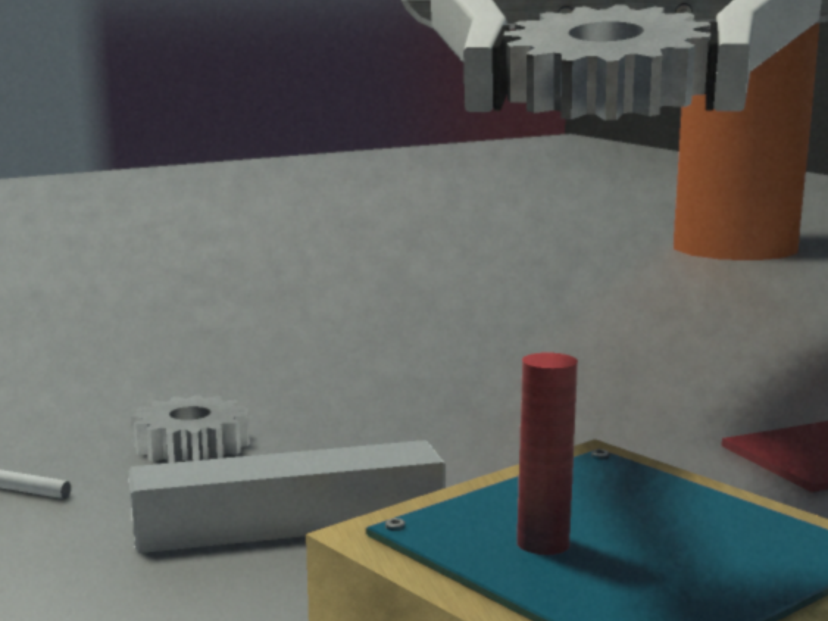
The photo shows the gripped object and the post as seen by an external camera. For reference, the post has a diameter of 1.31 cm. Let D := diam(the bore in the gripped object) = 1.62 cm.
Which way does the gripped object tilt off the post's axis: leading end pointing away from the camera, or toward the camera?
away
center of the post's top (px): (549, 360)
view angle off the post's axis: 74°
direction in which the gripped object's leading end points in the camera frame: [0.08, 0.85, 0.52]
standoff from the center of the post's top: 62.9 mm
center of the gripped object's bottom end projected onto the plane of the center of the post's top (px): (591, 357)
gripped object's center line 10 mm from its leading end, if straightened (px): (606, 40)
